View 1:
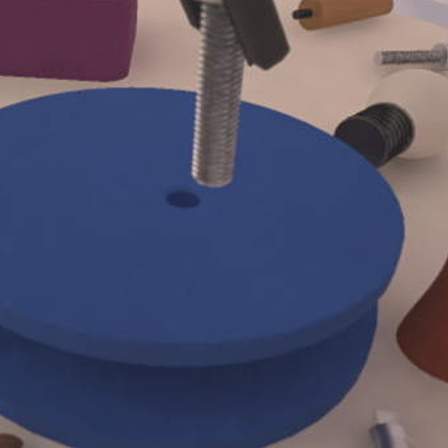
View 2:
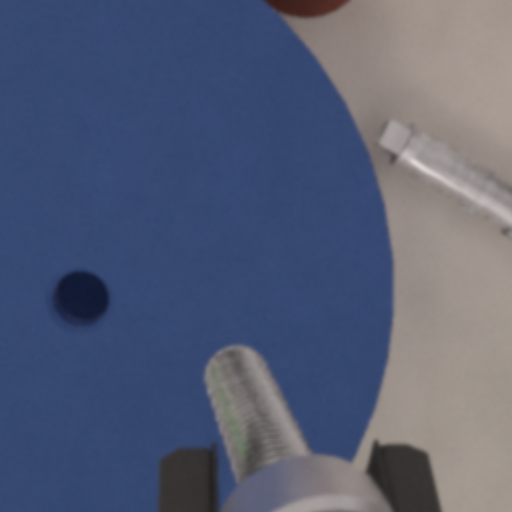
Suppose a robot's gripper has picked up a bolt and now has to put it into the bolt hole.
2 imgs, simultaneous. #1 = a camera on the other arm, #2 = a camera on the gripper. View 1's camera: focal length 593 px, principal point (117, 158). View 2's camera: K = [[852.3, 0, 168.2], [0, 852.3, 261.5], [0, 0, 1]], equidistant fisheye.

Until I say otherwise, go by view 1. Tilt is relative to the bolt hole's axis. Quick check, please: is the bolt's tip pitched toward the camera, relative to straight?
No
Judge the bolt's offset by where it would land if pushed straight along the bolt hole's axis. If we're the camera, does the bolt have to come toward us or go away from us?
away from us
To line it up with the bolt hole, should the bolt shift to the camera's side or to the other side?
the other side
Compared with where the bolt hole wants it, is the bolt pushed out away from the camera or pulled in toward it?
Pulled in
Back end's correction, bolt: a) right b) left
a
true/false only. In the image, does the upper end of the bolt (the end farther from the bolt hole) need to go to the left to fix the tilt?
false
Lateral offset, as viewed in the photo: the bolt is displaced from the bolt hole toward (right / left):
Right
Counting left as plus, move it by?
7.1 mm
